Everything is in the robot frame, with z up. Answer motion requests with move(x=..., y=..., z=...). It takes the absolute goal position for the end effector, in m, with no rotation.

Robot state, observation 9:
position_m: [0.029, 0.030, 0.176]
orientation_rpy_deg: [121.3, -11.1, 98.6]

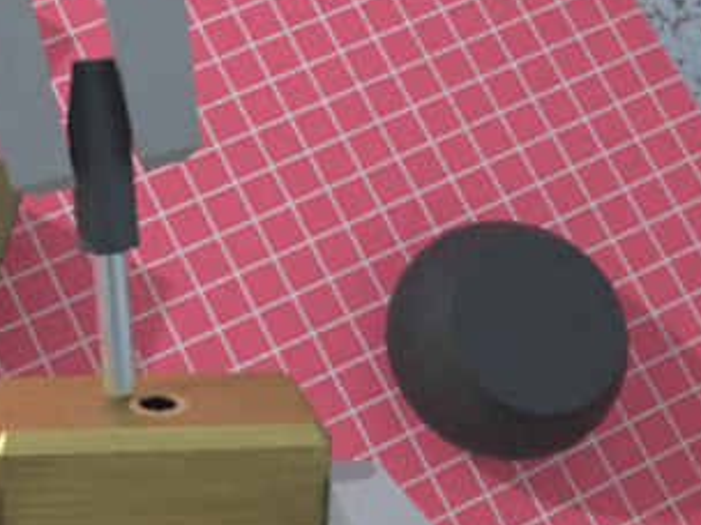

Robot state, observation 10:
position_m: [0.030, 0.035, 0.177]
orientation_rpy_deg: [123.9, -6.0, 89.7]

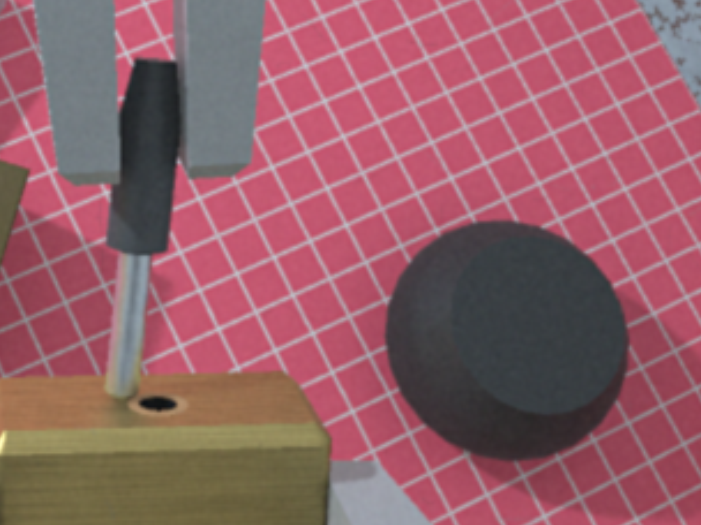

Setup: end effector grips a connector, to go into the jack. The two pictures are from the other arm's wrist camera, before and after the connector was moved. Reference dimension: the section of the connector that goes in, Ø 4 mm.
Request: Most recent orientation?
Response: [123.9, -6.0, 89.7]
